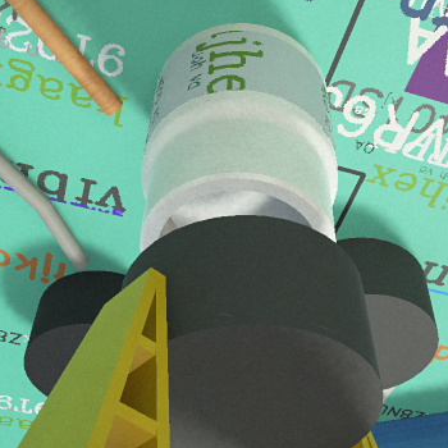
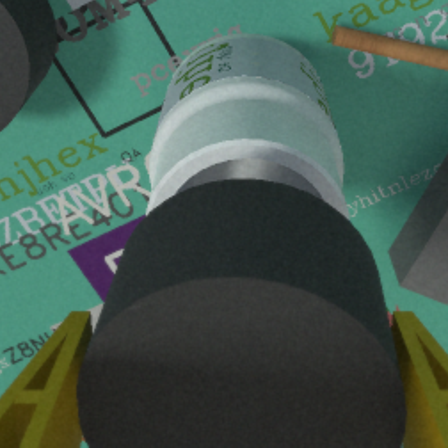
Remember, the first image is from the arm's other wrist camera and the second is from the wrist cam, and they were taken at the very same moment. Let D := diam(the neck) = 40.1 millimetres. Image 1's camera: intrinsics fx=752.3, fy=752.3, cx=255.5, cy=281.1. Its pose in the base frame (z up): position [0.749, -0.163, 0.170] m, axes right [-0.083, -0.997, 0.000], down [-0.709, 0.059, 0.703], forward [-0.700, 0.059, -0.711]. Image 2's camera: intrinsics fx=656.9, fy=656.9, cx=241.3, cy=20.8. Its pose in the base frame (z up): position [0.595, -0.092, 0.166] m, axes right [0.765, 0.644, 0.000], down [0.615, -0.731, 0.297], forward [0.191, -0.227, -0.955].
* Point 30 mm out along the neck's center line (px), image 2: [248, 355]

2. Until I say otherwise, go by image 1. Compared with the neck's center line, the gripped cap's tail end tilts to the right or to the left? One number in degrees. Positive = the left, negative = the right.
-2.6

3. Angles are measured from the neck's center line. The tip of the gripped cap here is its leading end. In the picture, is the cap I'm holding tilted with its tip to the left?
Yes
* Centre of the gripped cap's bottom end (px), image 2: [247, 293]
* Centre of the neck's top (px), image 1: [237, 254]

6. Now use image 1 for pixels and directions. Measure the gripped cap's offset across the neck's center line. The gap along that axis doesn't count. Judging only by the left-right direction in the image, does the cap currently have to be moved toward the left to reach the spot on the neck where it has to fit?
Yes

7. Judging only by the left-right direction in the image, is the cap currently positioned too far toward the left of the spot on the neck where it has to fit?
No
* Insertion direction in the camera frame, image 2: [0.00, -0.30, 0.95]
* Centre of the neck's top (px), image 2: [247, 234]

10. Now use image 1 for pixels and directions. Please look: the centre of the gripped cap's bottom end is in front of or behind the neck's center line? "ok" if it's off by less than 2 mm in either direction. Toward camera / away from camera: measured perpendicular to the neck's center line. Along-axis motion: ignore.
ok

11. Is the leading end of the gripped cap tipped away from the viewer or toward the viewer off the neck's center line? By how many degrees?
Toward, 2.1°

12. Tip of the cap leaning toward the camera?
Yes
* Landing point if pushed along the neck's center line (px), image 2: [246, 240]
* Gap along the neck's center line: 15 mm
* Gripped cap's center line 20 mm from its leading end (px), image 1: [246, 391]
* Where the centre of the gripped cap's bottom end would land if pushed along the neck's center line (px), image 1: [243, 250]
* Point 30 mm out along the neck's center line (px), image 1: [235, 369]
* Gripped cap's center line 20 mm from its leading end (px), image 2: [240, 390]
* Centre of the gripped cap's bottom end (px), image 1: [242, 304]
